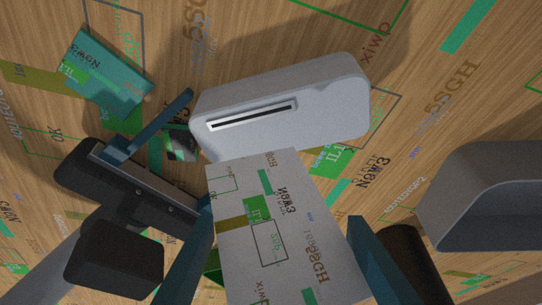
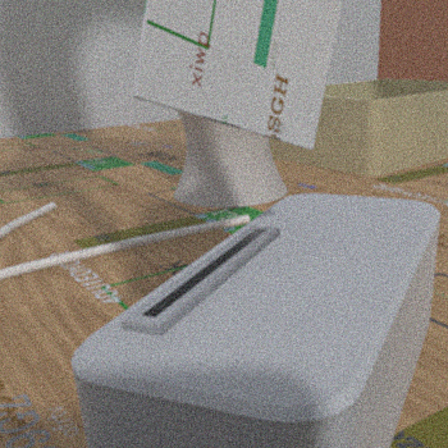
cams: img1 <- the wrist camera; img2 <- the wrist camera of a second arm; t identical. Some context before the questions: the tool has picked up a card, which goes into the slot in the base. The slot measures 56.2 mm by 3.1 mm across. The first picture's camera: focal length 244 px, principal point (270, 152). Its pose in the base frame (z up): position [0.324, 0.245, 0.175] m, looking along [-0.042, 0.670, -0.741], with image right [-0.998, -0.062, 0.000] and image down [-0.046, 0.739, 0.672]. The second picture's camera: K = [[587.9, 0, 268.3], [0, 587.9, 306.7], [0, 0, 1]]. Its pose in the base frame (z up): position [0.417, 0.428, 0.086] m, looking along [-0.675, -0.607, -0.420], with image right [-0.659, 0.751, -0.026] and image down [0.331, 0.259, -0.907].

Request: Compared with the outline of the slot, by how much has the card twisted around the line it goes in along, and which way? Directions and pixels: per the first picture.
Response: Clockwise, 16°.

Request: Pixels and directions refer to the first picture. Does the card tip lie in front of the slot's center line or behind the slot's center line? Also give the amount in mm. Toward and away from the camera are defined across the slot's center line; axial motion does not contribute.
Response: 7.0 mm behind

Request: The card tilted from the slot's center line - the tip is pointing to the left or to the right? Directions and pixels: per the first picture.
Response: Left

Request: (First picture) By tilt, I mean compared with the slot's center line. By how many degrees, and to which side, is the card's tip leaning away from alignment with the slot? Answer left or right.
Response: 18 degrees, left
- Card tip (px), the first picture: (250, 155)
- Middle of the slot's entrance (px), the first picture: (250, 116)
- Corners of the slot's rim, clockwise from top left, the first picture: (210, 124), (290, 104), (292, 108), (212, 128)
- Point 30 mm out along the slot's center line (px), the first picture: (246, 146)
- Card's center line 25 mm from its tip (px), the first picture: (262, 188)
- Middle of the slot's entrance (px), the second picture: (215, 264)
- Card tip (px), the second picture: (239, 128)
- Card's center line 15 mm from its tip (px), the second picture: (252, 49)
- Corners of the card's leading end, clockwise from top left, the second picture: (139, 99), (143, 99), (309, 149), (306, 148)
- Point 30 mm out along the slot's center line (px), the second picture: (205, 126)
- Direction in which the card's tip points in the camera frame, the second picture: [-0.18, 0.96, 0.20]
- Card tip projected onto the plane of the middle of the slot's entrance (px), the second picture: (245, 268)
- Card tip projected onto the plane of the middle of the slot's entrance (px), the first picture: (253, 125)

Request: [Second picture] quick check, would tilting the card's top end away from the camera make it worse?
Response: yes

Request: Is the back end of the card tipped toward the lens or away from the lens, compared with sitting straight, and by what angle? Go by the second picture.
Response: Away from the lens, 12°
